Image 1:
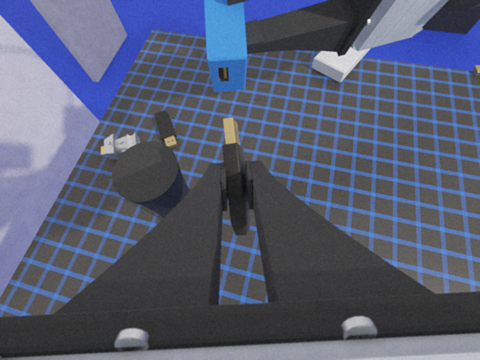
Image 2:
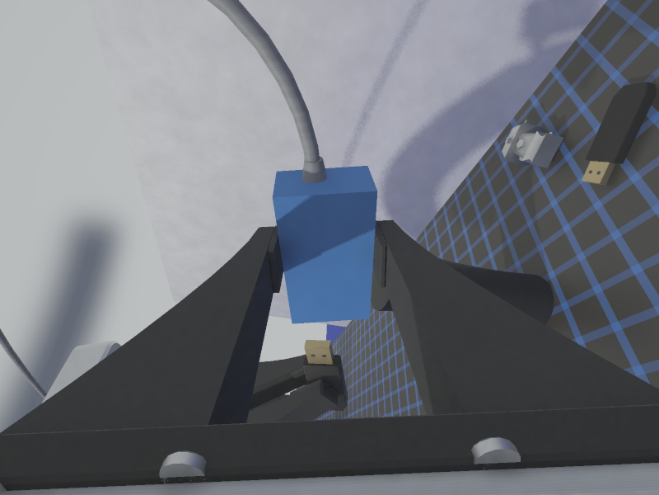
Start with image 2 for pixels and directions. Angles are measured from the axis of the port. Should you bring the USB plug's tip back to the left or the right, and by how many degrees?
The right, 5°

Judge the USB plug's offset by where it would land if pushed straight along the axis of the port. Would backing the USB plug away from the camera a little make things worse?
No

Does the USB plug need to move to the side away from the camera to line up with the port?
Yes

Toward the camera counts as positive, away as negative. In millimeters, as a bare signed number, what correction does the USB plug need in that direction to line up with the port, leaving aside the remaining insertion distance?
-2.0

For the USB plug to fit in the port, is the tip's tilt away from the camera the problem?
Yes

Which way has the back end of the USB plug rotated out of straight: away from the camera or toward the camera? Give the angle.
Toward the camera, 3°

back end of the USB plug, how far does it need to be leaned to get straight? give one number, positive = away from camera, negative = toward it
+3°

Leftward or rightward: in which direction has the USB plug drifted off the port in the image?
Leftward

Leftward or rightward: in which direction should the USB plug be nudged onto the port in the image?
Rightward

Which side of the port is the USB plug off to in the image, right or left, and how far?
Left, 3.7 mm
